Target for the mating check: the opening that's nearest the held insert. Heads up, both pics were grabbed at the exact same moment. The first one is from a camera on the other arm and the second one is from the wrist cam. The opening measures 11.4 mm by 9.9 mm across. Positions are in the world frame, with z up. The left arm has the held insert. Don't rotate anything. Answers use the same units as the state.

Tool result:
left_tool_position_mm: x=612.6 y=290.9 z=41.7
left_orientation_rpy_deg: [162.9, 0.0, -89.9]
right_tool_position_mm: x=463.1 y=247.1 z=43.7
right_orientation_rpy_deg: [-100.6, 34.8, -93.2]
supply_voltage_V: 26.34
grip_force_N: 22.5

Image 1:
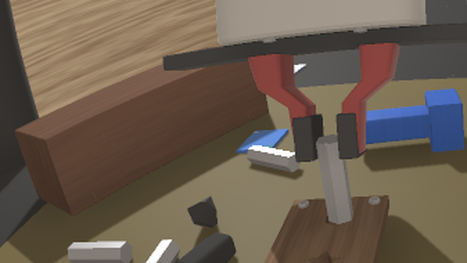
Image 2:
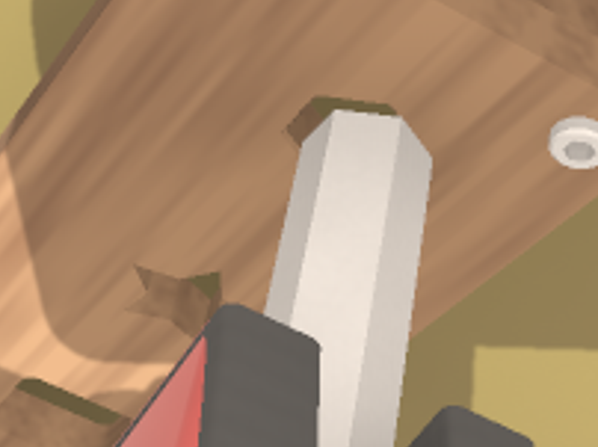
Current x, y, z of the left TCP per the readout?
x=612.6 y=290.9 z=41.7
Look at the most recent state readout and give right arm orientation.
[-100.6, 34.8, -93.2]
